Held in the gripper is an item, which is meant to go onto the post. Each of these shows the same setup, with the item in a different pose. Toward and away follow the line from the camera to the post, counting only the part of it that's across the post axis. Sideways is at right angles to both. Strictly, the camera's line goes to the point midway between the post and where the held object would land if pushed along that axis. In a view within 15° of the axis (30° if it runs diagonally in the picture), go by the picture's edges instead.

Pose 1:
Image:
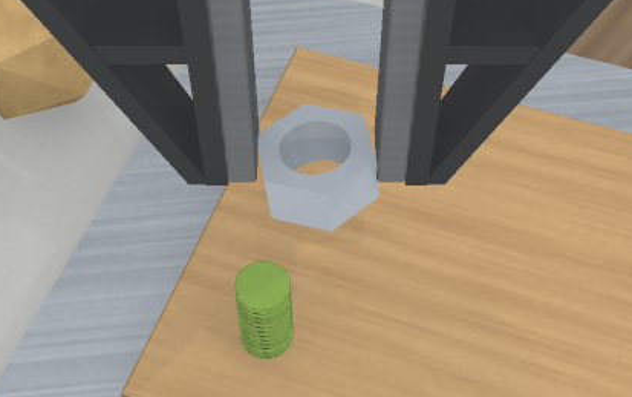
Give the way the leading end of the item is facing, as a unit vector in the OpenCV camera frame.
[0.09, 0.69, 0.72]

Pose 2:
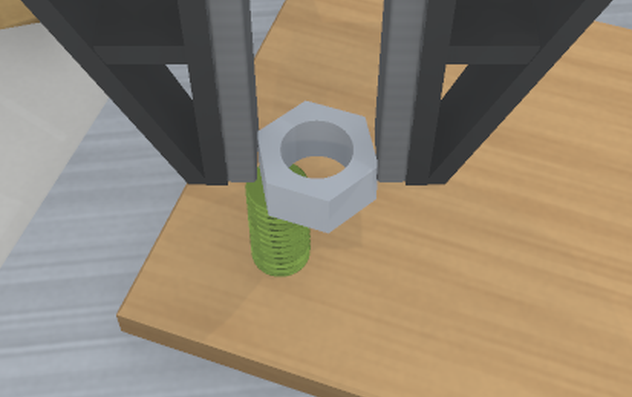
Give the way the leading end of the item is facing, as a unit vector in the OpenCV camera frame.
[0.00, 0.62, 0.79]

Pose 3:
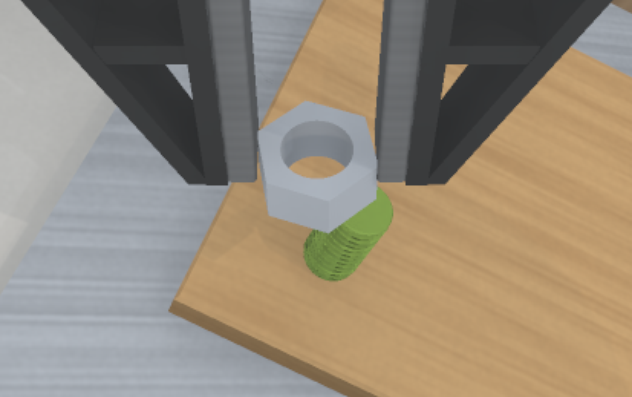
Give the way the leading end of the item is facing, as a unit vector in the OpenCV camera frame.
[0.00, 0.62, 0.79]

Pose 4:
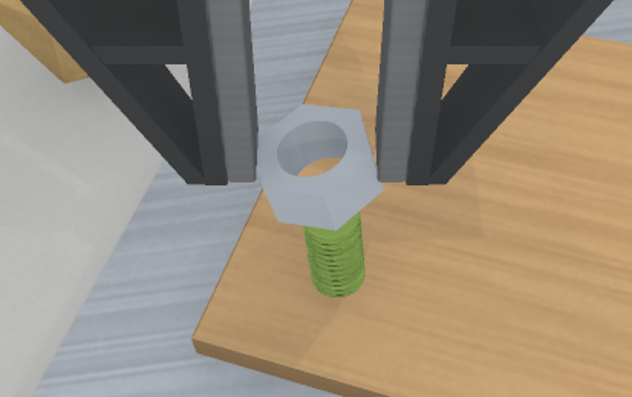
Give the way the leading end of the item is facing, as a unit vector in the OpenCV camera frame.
[0.24, 0.64, 0.73]

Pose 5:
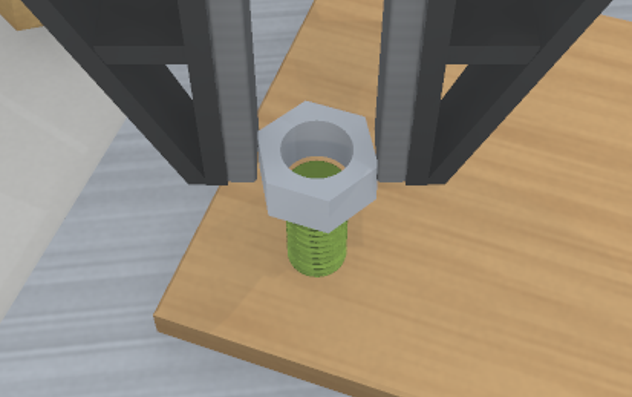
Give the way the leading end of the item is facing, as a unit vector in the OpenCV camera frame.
[0.00, 0.62, 0.79]

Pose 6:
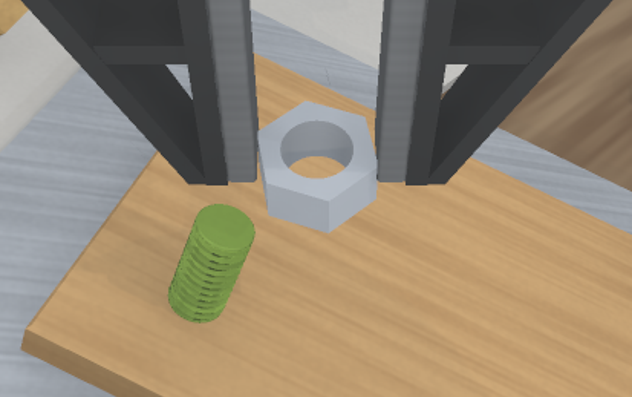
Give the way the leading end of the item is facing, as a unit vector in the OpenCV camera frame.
[0.00, 0.62, 0.79]

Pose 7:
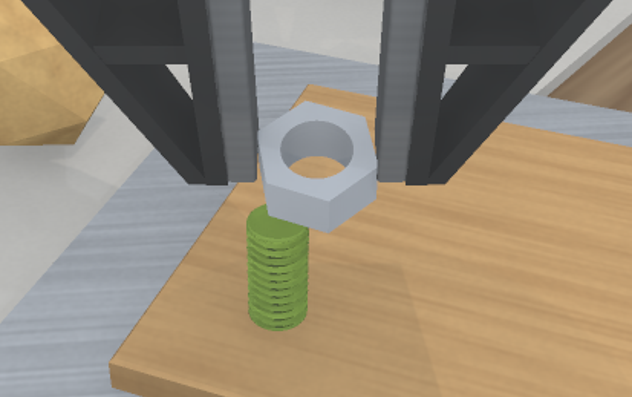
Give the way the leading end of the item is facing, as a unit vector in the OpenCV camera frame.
[0.00, 0.62, 0.79]

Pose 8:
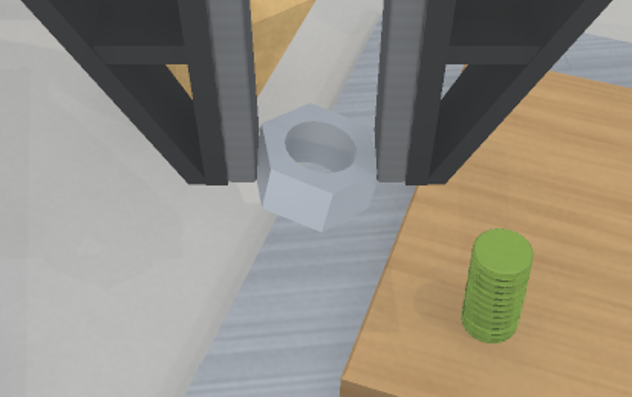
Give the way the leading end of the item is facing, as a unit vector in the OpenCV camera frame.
[-0.19, 0.71, 0.67]
